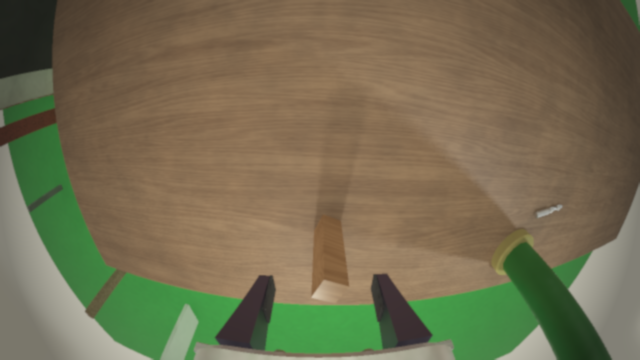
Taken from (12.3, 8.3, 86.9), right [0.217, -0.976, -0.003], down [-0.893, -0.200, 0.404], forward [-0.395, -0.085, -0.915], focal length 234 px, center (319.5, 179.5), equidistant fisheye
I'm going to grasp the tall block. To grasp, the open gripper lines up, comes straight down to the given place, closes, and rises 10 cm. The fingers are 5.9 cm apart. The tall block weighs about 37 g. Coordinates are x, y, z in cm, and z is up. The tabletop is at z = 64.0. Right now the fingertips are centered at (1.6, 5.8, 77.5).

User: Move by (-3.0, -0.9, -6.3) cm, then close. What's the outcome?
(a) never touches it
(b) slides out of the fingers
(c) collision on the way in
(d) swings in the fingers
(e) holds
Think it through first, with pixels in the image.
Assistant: Open fingertips: (292, 253) and (357, 252)
Their height above the table: 7.1 cm
Way in: clear.
The fingers overlap it by 2.9 cm from their tips.
They meet a corner or a slope.
That's too steep for friction to hold.
Answer: b

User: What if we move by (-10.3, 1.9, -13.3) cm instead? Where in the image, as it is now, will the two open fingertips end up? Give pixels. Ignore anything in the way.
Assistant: (268, 253) and (312, 254)

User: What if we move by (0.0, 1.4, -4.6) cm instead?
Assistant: (266, 233) and (343, 233)

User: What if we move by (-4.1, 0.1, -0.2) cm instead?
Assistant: (268, 314) and (349, 315)

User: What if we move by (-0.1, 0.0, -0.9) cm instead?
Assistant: (276, 273) and (368, 272)
